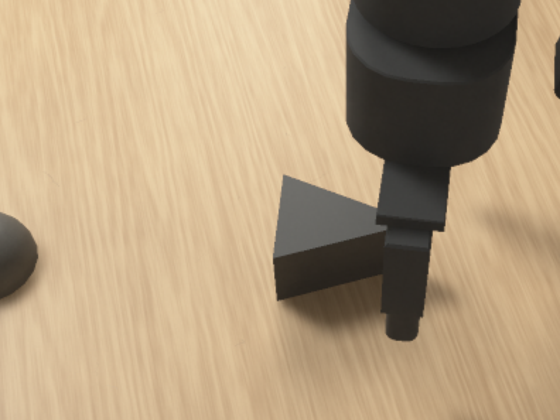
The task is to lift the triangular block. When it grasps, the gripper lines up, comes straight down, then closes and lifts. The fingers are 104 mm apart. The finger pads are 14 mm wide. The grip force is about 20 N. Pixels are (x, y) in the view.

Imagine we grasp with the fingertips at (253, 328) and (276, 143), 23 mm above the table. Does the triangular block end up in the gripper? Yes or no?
No
